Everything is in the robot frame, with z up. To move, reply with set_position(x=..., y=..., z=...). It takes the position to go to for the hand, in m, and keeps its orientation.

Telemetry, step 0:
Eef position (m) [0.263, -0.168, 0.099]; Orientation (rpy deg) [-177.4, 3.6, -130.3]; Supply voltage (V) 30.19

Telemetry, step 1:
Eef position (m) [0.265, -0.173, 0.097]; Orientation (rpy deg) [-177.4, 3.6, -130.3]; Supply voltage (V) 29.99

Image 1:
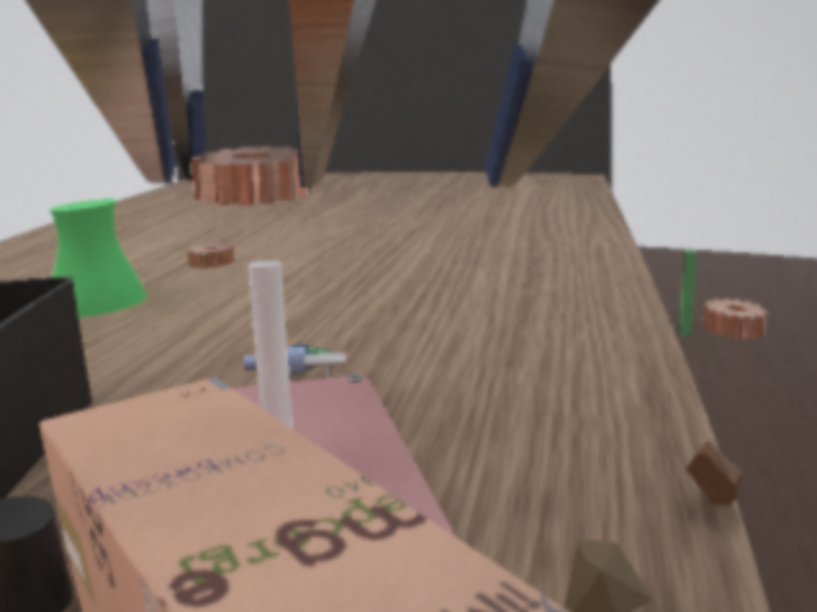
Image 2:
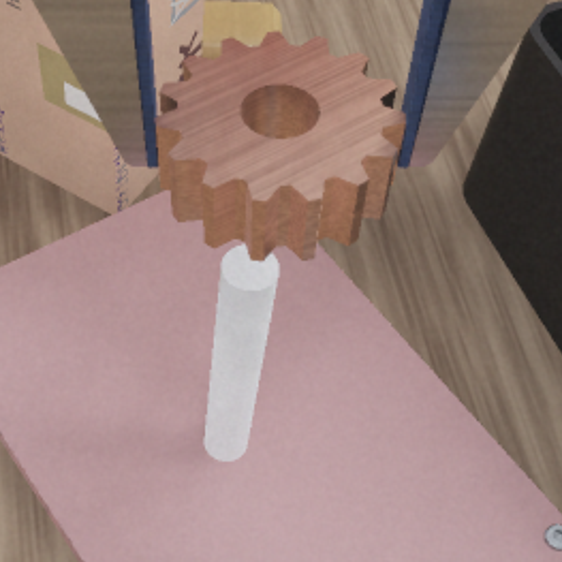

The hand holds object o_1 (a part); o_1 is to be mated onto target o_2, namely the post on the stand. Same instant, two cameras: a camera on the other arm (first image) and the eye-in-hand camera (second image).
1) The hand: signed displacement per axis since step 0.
[0.002, -0.005, -0.002]
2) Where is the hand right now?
[0.265, -0.173, 0.097]
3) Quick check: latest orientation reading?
[-177.4, 3.6, -130.3]
